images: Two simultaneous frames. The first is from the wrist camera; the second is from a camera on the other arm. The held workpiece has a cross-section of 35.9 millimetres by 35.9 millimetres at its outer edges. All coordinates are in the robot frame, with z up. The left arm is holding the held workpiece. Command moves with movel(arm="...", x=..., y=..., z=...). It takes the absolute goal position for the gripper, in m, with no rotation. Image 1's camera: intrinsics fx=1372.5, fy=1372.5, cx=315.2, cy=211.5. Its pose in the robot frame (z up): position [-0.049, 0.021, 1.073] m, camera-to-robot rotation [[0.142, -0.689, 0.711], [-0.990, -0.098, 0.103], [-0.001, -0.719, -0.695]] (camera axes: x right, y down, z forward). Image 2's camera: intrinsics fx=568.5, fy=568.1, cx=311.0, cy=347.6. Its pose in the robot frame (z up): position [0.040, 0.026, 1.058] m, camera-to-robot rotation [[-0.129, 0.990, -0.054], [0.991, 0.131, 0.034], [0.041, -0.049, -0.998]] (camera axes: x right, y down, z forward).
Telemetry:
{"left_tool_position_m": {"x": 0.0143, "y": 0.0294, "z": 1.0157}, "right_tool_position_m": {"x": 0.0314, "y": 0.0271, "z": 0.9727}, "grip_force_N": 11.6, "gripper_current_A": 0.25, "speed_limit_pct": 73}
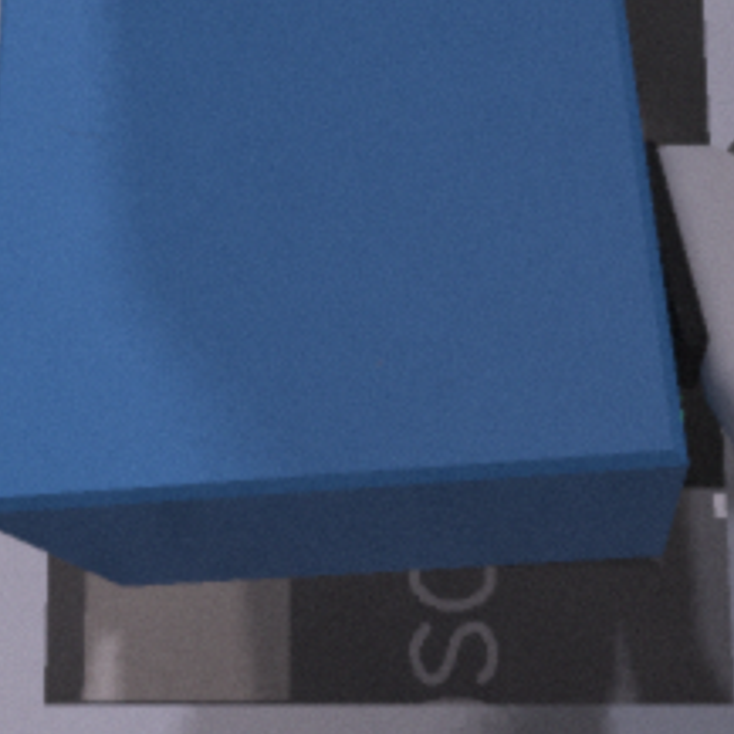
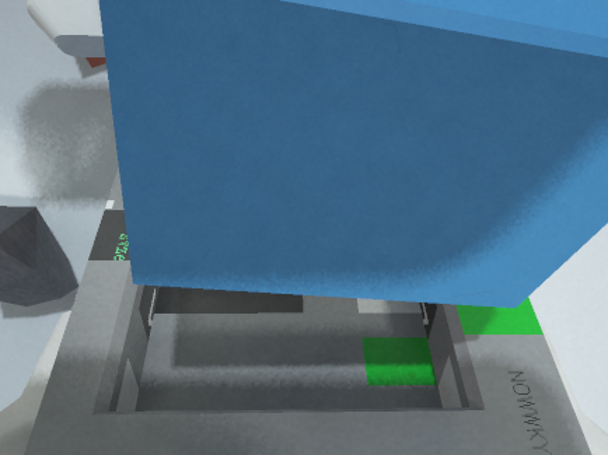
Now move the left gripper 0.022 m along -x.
movel(arm="left", x=-0.0077, y=0.0294, z=1.0157)
